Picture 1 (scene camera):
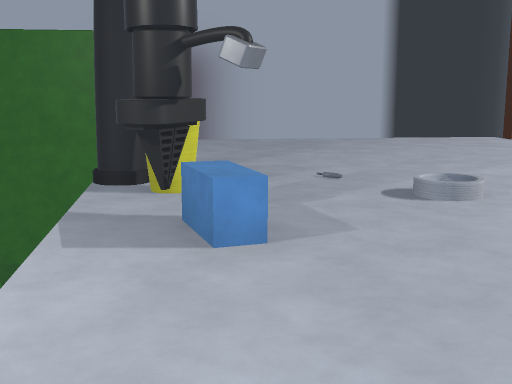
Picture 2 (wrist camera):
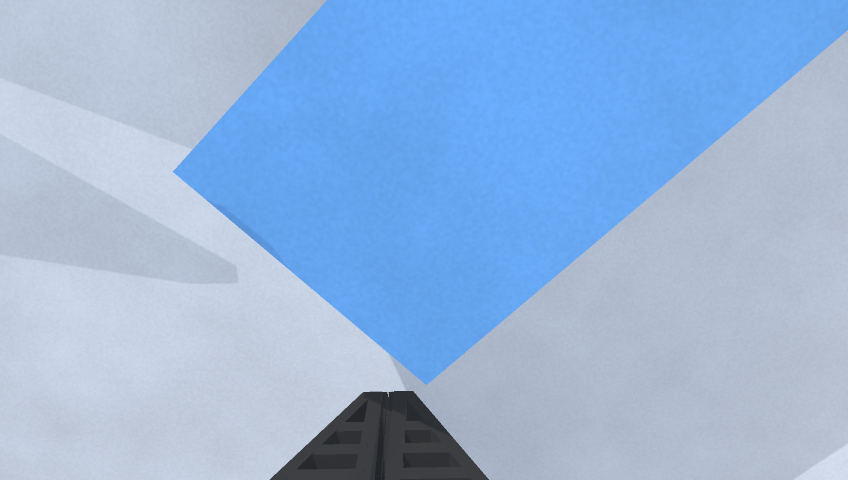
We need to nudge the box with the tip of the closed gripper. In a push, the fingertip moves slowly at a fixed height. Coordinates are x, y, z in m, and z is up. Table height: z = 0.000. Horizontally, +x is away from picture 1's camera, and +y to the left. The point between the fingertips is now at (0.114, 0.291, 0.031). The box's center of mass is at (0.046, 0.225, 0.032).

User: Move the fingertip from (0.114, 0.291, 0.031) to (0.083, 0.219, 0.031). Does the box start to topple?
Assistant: No.
